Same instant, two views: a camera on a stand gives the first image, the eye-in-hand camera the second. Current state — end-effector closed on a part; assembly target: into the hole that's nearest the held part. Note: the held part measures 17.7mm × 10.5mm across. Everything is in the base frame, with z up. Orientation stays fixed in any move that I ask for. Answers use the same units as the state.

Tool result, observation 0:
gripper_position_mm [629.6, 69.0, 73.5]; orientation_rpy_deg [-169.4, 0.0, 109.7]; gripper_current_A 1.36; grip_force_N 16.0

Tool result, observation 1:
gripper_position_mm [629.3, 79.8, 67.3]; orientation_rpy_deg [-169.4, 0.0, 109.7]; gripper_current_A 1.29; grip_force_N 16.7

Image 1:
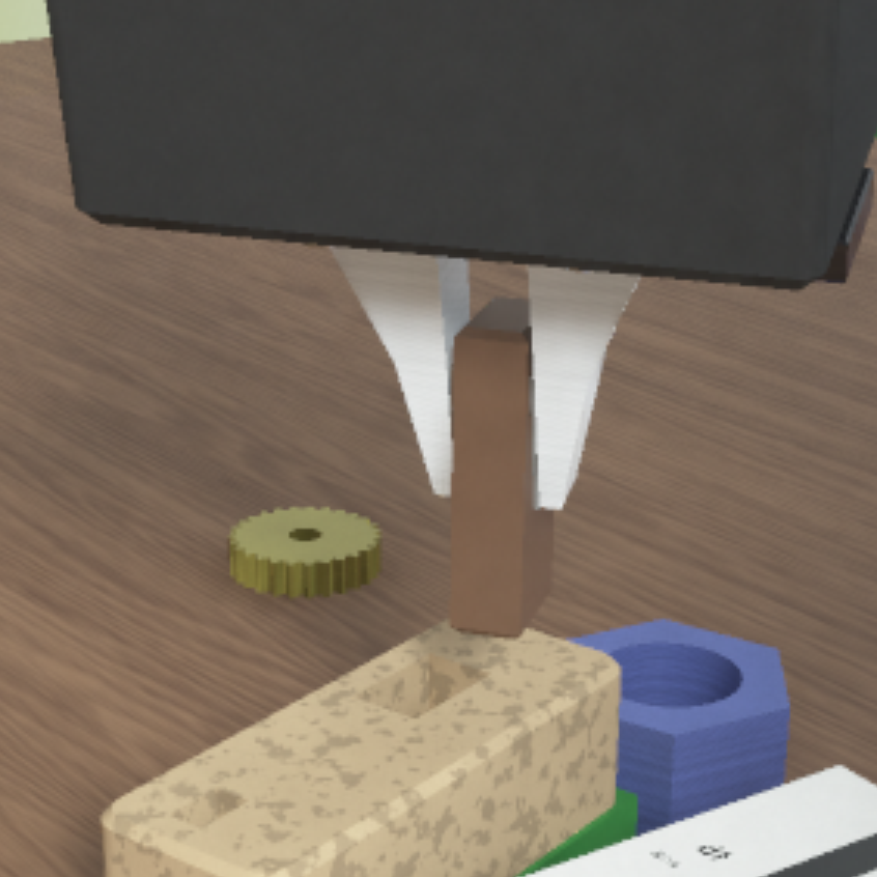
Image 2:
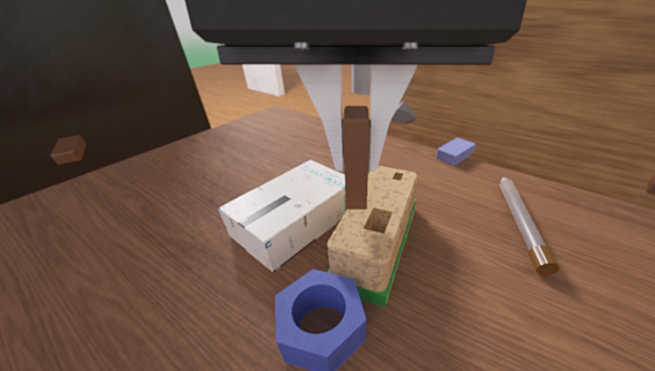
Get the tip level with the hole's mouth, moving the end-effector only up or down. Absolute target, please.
[629.3, 79.8, 53.9]

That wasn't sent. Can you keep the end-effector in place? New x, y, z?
[629.3, 79.8, 67.3]

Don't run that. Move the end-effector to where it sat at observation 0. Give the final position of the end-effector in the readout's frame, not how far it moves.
[629.6, 69.0, 73.5]
